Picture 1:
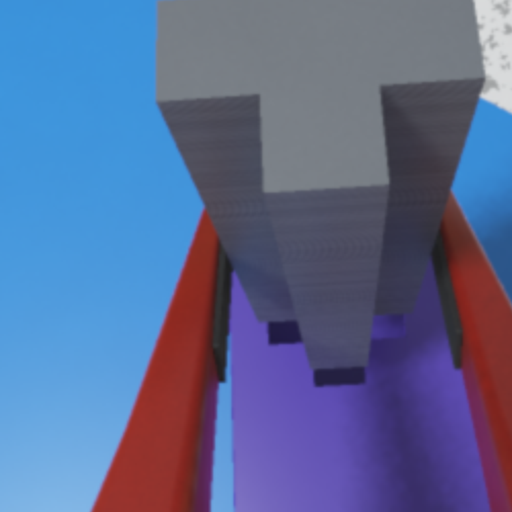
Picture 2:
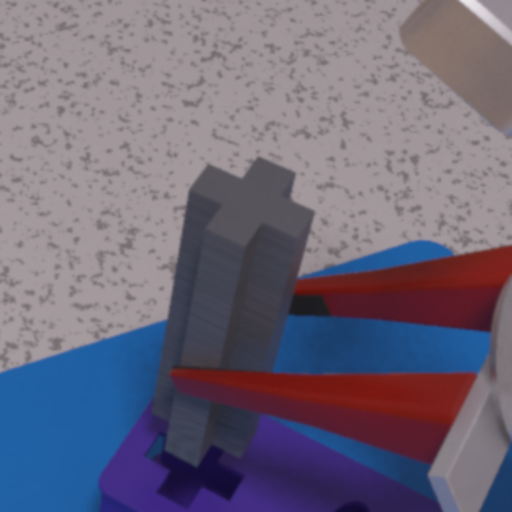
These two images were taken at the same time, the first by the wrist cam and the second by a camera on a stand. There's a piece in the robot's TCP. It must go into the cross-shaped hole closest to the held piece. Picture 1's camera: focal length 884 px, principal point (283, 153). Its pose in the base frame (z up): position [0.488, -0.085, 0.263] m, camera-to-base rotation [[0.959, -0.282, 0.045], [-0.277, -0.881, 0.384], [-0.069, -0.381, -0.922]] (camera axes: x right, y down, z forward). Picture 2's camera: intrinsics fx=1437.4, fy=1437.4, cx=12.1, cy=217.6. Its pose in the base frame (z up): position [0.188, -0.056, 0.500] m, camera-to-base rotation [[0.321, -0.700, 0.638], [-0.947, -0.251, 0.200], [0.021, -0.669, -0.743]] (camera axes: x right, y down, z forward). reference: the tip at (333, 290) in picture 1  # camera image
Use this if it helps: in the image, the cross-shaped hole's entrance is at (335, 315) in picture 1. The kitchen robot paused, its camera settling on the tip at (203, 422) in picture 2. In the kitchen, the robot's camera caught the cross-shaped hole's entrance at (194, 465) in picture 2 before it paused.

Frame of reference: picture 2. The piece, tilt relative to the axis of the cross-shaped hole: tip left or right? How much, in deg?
0°
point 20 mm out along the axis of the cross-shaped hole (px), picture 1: (333, 299)
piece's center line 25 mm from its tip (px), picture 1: (331, 263)
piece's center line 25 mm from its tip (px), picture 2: (212, 383)
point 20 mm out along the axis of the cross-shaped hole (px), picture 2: (200, 437)
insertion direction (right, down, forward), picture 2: [-0.02, 0.67, 0.74]
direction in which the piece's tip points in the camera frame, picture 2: [-0.02, 0.67, 0.74]
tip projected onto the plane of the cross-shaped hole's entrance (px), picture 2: (194, 465)
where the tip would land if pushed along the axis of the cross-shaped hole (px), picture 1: (335, 316)
